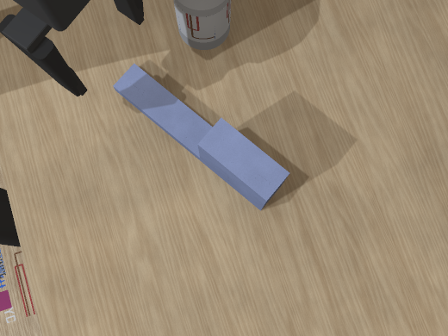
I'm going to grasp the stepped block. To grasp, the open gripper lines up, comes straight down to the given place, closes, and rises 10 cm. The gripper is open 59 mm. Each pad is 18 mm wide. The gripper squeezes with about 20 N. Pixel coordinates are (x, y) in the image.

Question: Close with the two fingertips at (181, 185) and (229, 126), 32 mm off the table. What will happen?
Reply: It's held firmly, and lifts cleanly.
